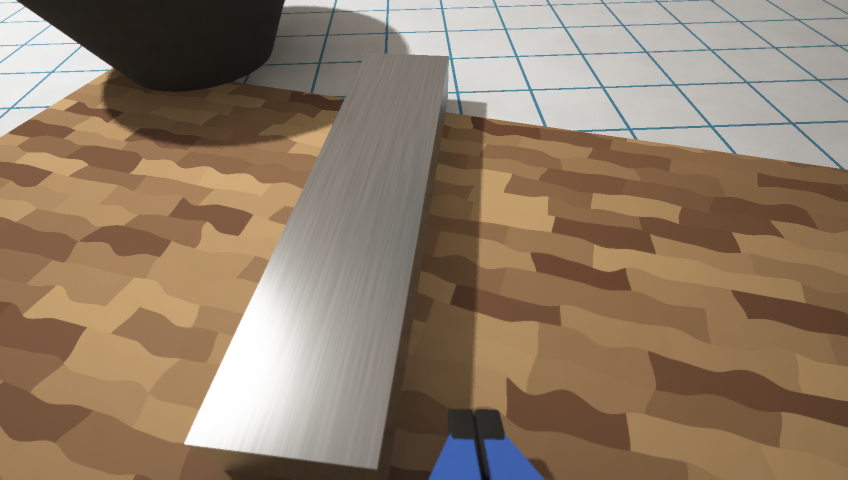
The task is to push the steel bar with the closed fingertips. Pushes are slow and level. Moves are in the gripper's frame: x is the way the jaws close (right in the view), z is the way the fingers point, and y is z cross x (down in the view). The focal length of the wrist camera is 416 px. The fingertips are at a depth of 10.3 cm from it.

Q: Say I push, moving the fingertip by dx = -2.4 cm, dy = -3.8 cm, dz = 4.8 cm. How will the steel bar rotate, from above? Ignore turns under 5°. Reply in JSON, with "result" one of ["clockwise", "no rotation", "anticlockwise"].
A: {"result": "clockwise"}

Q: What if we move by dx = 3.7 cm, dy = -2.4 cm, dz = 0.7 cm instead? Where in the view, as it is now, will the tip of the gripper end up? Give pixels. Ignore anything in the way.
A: (619, 326)

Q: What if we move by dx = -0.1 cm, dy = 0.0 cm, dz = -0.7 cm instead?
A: (473, 447)
